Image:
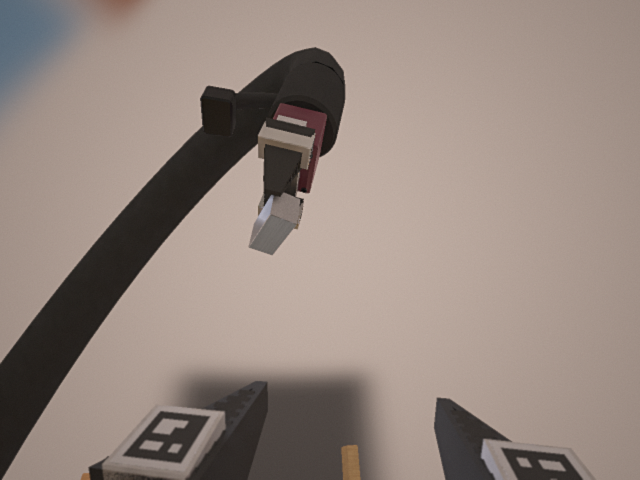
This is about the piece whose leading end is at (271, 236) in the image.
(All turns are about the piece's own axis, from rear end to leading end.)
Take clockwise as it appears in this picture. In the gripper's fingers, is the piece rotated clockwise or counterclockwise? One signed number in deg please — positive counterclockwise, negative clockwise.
-20
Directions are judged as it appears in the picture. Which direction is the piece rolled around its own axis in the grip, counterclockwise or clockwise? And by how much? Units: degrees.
Clockwise, 20°
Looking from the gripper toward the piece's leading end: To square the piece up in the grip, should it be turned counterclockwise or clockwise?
Clockwise
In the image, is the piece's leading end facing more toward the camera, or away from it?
Toward
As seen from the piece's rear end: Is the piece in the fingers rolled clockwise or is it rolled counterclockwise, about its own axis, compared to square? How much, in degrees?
Counterclockwise, 20°
